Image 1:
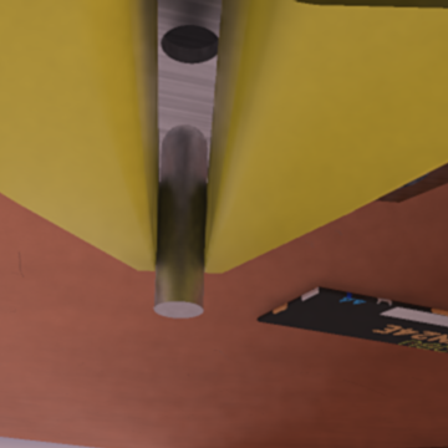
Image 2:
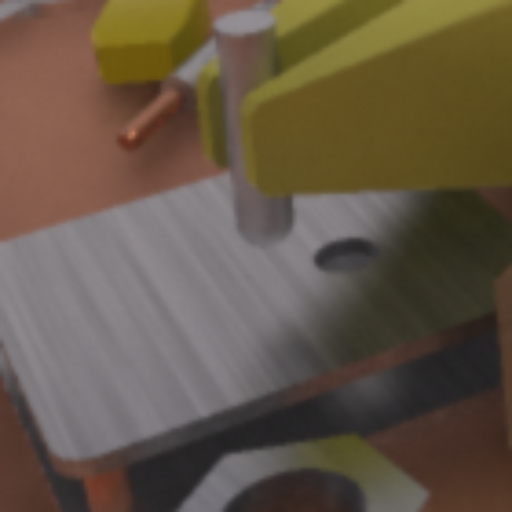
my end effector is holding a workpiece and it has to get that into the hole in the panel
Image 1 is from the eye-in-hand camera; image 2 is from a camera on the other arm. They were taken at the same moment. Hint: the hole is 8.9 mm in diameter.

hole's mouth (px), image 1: (190, 45)
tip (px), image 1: (185, 128)
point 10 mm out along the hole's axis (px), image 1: (187, 106)
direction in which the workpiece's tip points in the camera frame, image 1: [0.04, -0.97, 0.25]
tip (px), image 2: (267, 243)
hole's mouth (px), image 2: (346, 255)
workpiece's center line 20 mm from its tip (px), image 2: (252, 103)
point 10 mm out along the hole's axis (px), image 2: (336, 190)
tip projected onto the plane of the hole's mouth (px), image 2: (275, 289)
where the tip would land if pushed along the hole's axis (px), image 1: (187, 89)
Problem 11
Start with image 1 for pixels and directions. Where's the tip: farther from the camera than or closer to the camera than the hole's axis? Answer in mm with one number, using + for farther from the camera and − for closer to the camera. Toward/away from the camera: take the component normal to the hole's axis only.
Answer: 11
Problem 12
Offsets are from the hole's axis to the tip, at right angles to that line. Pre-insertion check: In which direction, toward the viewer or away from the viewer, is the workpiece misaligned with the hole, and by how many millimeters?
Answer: Away from the viewer, 11 mm
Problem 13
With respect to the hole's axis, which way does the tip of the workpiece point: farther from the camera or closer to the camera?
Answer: farther
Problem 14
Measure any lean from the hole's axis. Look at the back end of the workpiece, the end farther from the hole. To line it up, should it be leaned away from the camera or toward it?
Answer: Away
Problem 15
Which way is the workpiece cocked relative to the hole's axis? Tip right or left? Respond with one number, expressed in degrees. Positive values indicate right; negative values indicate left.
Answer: -1
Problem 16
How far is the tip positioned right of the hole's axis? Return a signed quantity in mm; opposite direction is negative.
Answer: 0
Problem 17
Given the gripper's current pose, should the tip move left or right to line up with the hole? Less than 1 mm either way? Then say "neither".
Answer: neither
